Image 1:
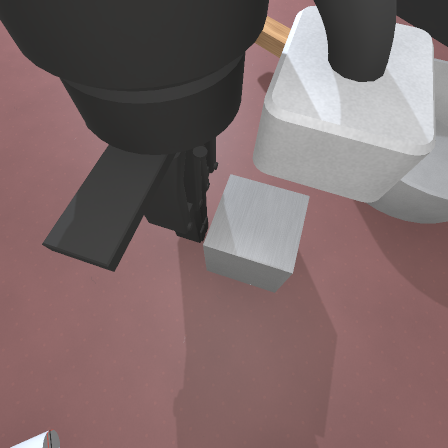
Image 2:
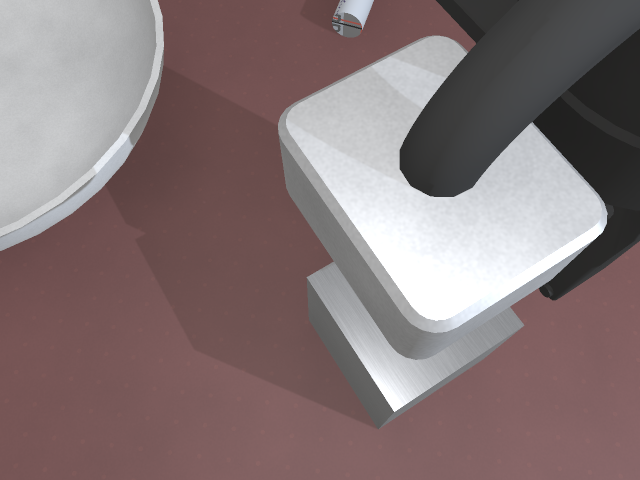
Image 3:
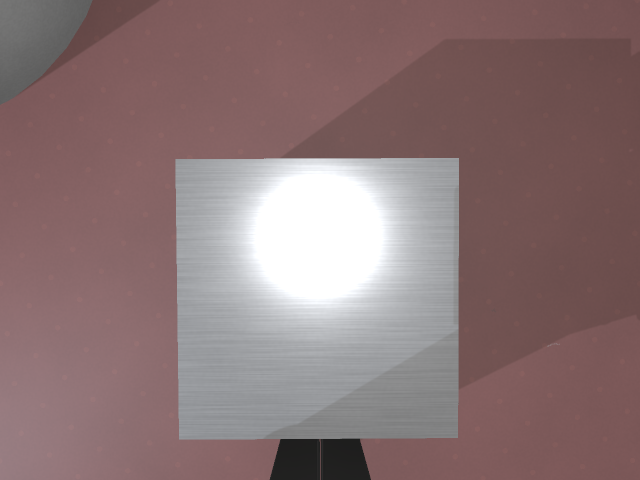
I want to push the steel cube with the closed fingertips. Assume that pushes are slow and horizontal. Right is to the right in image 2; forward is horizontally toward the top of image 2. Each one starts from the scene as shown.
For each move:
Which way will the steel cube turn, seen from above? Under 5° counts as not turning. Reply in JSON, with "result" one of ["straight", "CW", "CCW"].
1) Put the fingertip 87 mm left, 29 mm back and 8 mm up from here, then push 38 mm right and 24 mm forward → {"result": "CW"}
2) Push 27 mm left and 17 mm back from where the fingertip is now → {"result": "straight"}
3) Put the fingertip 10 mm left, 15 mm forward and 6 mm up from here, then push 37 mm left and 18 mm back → {"result": "CCW"}
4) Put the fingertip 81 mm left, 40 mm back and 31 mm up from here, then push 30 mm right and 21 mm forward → {"result": "CW"}
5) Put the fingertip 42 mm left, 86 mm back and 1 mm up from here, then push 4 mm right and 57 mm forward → {"result": "CW"}
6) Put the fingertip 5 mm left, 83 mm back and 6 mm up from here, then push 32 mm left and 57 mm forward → {"result": "straight"}
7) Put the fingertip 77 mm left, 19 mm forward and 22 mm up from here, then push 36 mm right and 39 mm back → {"result": "straight"}
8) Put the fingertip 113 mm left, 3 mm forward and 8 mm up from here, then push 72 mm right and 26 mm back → {"result": "CCW"}
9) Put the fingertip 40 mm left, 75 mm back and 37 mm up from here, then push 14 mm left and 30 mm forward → {"result": "CW"}
